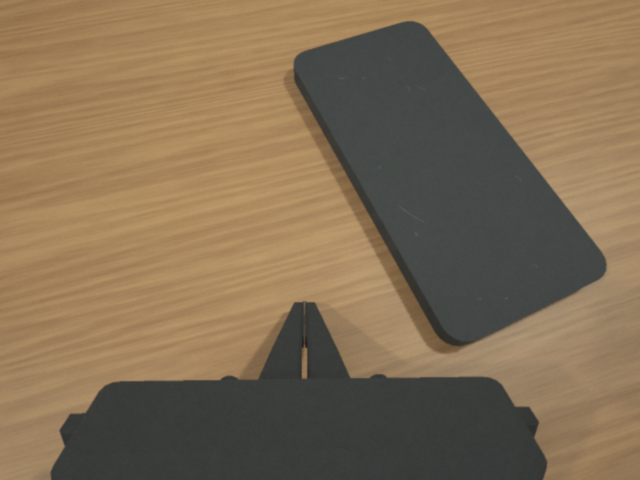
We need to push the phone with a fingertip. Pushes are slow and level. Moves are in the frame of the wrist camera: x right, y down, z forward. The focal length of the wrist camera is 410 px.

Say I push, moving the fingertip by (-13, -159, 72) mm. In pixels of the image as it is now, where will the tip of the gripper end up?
(287, 2)

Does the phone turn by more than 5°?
No.

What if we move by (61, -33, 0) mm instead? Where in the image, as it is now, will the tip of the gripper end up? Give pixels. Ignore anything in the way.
(461, 221)

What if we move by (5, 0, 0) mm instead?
(316, 306)

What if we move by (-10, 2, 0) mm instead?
(279, 312)

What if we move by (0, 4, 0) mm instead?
(304, 317)

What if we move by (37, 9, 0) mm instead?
(400, 329)
